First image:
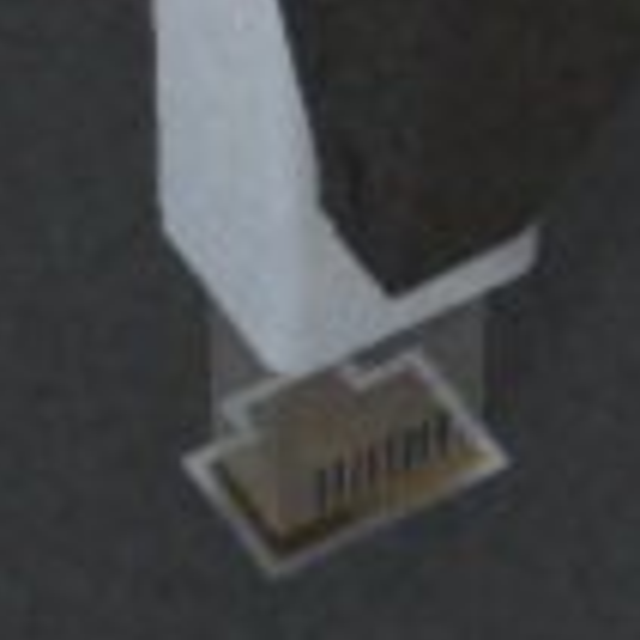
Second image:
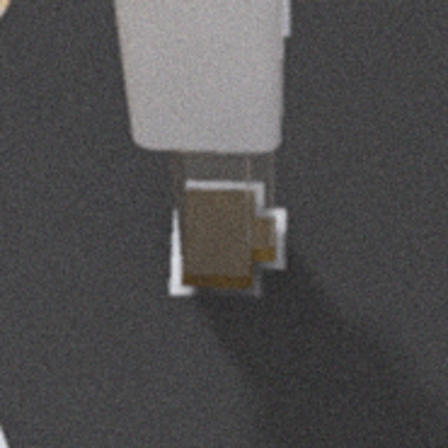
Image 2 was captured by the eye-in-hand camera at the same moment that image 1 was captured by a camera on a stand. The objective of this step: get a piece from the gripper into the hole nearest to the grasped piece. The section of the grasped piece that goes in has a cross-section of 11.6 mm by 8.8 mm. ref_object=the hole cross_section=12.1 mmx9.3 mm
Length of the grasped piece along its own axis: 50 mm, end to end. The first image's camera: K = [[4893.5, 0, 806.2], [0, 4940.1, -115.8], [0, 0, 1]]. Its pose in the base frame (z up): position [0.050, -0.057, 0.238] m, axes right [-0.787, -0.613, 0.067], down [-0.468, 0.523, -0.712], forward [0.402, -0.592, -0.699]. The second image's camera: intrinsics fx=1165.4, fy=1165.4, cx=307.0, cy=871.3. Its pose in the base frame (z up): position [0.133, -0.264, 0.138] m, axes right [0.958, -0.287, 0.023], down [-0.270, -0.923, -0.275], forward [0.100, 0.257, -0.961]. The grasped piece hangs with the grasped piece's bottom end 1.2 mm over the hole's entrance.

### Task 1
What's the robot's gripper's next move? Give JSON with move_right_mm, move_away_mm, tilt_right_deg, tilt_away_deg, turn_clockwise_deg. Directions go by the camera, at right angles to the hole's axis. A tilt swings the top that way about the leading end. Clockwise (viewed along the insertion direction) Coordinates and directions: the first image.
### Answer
{"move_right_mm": 0.0, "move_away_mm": 0.0, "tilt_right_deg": 0, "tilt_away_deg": 0, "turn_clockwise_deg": 0}
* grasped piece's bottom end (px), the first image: (346, 446)
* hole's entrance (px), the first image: (346, 462)
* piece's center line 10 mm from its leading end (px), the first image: (347, 314)
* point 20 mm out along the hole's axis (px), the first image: (346, 193)
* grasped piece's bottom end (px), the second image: (217, 228)
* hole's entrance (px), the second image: (218, 237)
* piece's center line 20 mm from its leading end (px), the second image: (206, 33)
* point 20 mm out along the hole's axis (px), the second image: (206, 46)
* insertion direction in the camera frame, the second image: [-0.02, 0.27, 0.96]
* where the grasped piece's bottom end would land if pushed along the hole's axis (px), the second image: (218, 238)
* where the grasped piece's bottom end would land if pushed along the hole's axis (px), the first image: (346, 461)
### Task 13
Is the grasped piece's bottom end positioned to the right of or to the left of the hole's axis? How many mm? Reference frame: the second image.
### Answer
0.0 mm
